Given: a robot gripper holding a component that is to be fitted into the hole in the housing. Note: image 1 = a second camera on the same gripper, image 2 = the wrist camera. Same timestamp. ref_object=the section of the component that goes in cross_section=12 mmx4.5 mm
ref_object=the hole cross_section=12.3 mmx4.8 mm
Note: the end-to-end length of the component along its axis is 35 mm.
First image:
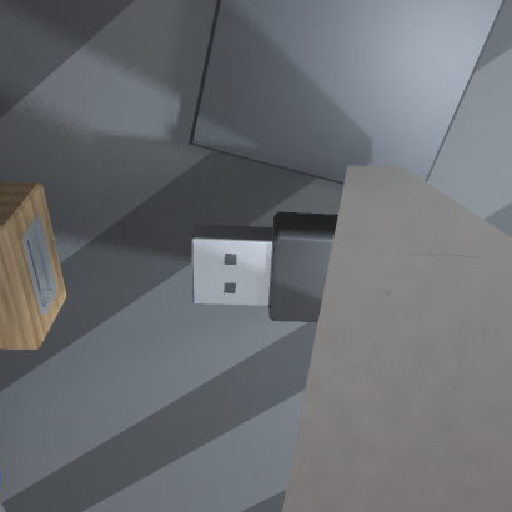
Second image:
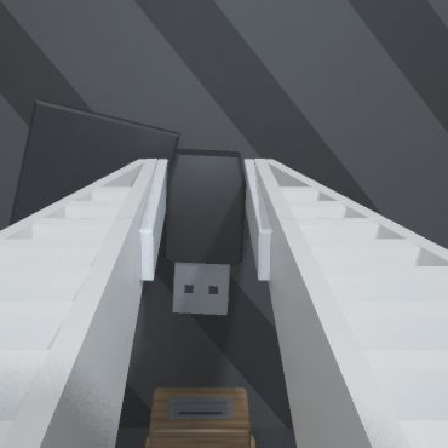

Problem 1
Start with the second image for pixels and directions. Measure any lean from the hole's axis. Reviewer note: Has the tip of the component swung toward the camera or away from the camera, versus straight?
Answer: The tip has swung 3° toward the camera.
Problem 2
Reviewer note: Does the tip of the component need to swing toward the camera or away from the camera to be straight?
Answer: The tip needs to swing 3° away from the camera.
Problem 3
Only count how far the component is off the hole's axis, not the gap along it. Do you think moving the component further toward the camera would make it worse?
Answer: No
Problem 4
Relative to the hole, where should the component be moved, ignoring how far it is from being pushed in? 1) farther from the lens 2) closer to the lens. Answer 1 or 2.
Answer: 2
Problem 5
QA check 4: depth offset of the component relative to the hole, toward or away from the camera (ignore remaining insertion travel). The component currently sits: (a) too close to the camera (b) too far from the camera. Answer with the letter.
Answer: b
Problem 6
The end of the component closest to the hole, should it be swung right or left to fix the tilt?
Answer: It should be swung right.
